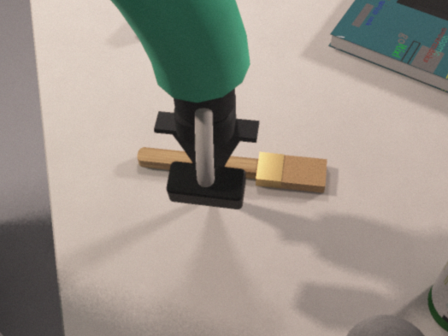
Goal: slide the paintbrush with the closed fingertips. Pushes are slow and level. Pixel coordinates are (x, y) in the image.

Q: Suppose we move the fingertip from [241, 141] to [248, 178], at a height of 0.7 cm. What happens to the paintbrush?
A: It slides along with almost no turn.
